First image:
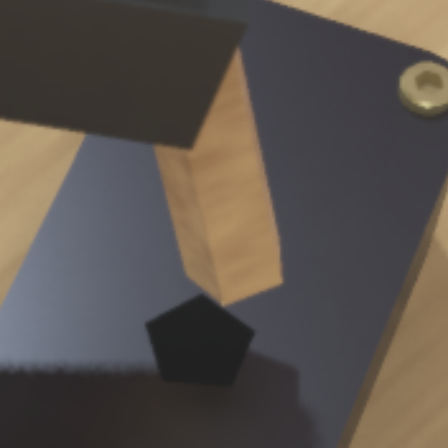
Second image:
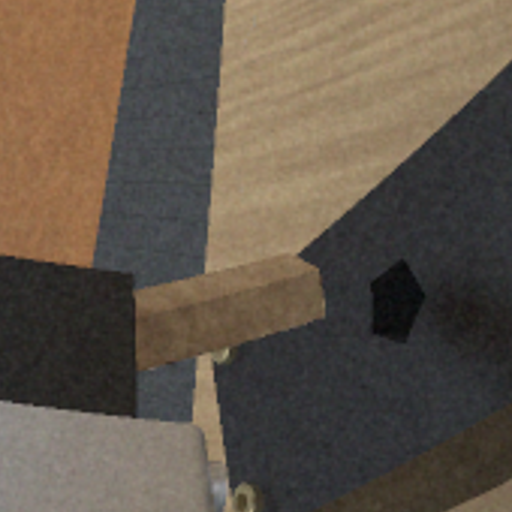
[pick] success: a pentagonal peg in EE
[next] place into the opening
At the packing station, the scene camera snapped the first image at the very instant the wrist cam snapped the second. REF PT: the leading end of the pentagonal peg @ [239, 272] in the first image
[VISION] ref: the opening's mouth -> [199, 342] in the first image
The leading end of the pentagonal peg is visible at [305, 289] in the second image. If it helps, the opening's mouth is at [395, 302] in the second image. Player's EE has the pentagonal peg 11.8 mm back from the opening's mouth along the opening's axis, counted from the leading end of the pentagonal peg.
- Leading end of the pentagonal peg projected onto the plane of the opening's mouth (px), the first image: [228, 331]
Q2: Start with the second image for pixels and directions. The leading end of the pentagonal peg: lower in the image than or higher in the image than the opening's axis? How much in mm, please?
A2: Higher, 1 mm
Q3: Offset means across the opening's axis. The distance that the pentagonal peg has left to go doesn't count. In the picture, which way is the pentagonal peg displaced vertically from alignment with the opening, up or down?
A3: Up
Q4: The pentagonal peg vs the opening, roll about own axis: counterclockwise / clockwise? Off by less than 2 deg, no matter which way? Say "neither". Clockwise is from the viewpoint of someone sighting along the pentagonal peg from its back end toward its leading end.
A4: Counterclockwise
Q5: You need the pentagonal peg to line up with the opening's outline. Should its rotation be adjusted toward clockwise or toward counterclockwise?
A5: It should be adjusted toward clockwise.
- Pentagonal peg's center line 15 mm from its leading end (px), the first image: [214, 164]
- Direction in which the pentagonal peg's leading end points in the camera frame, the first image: [0.27, 0.64, 0.72]
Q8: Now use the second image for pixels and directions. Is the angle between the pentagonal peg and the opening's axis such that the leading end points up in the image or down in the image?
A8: Up
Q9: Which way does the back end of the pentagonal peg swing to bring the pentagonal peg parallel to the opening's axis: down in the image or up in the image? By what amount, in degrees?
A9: Up, 19 deg
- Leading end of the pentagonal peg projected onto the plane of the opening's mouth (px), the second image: [379, 295]
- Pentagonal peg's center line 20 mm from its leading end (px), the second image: [169, 327]
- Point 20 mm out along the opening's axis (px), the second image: [264, 290]
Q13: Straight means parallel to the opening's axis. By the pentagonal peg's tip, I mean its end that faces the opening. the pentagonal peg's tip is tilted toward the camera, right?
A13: no
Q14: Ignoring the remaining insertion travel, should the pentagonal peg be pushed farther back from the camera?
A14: No.
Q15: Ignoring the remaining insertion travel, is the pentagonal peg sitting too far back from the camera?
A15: Yes.
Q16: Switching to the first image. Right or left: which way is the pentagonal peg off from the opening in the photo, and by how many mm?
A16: Right, 3 mm
